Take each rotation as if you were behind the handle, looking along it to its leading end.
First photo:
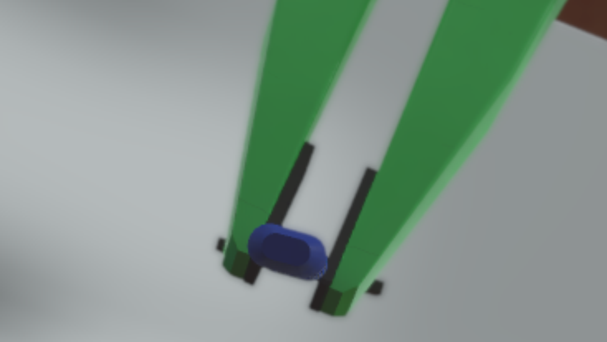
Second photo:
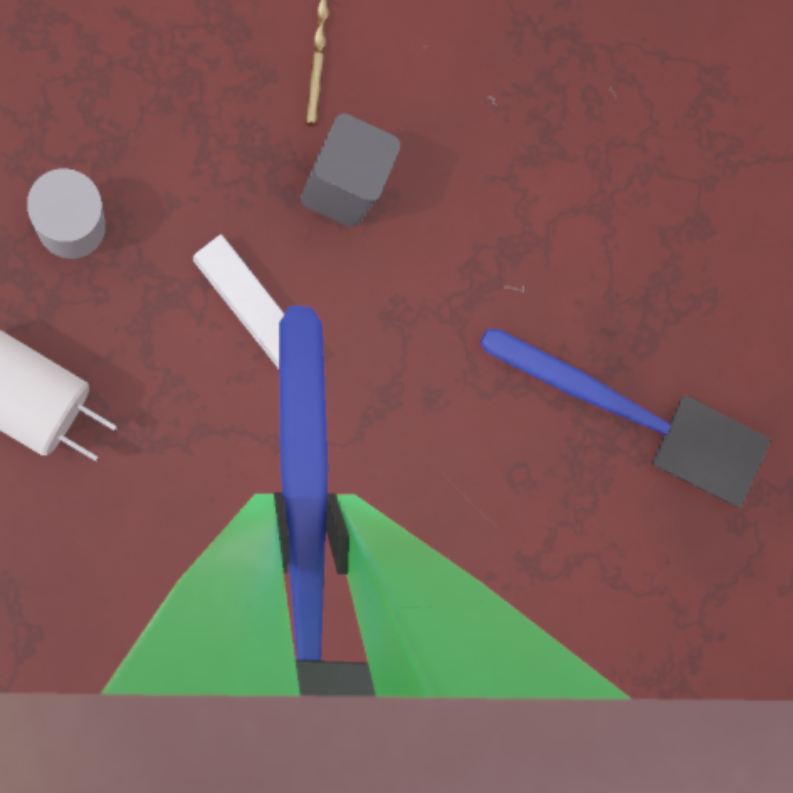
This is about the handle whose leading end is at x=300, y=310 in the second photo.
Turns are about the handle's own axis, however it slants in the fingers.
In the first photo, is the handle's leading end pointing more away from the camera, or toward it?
Toward
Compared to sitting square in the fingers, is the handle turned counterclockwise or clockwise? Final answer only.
Clockwise
